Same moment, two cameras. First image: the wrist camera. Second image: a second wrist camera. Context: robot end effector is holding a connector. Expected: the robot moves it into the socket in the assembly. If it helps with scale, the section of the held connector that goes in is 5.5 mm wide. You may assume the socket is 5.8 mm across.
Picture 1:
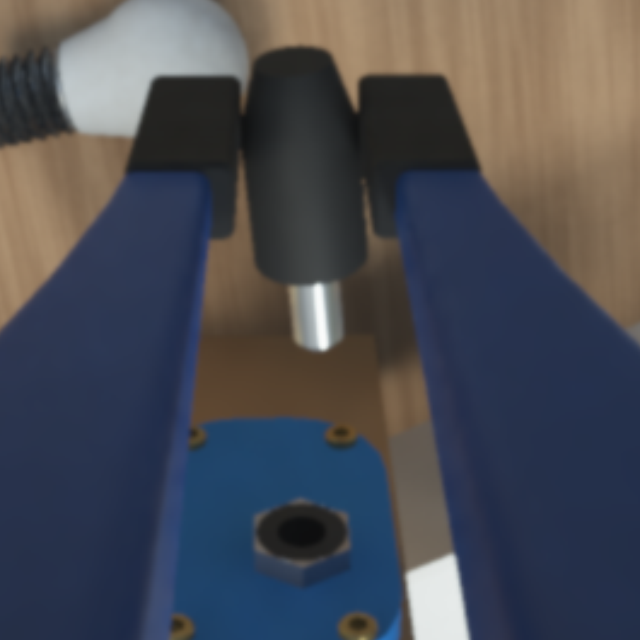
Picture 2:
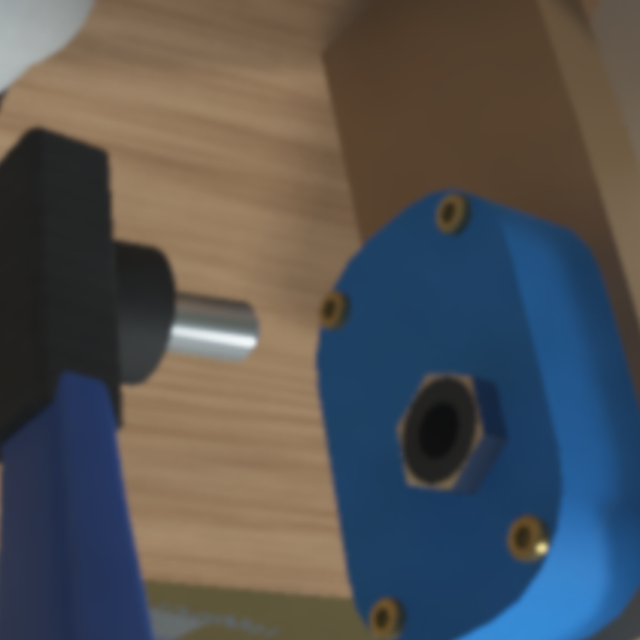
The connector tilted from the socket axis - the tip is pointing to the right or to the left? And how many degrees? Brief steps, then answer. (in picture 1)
Tip at x=319, y=340
30 mm back along its center line: x=295, y=91
If it were straight, that would be at x=321, y=84
The difference has a component of 25.4 px to the left
At about 9.97 px/mm, that's 25.4 / 9.97 = 2.5 mm
Its rear end leans asin(2.5 / 30) = 5° that way, so its tip points to the right
Answer: 5° right

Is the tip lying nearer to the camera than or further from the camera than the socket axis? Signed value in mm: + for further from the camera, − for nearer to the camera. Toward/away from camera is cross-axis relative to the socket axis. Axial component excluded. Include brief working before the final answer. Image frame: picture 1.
Picture 1: tip at x=319, y=340, socket at x=301, y=531
Picture 2: tip at x=247, y=332, socket at x=438, y=430
Let g be the gap along the axis, d the offset away from picture 1's camera, and s the offset to the right in picture 1
s ≈ 1.8 mm
In picture 1 it looks 21.1 mm out along the axis: 0.76 g + 0.65 d = 21.1
In picture 2 it looks -4.5 mm across the axis (down is positive): -0.83 d - 0.56 s = -4.5
Solving: g = 24.2 mm, d = 4.2 mm
Answer: 4.2

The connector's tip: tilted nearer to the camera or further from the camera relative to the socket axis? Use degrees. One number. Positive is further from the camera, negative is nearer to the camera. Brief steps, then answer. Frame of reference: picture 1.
If it were straight, the connector would be seen about 58° from end-on
It's seen about 55° from end-on
Its rear end leans 58 - 55 = 3° nearer to the camera, so its tip points further from the camera
Answer: 3

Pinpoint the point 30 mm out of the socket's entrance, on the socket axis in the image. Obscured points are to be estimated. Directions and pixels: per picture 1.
x=302, y=314

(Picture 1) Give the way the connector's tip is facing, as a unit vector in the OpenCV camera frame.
[0.09, 0.92, 0.38]

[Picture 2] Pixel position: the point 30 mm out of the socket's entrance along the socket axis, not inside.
x=186, y=369

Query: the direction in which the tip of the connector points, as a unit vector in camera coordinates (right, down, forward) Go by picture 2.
[0.91, 0.19, 0.37]

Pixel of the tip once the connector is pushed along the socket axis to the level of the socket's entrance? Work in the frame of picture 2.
x=444, y=384

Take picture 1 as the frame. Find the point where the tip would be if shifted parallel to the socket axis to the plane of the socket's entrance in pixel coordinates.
x=317, y=509

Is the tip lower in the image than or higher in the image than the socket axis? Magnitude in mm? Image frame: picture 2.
4.5 mm higher

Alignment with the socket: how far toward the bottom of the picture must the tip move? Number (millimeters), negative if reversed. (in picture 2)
4.5
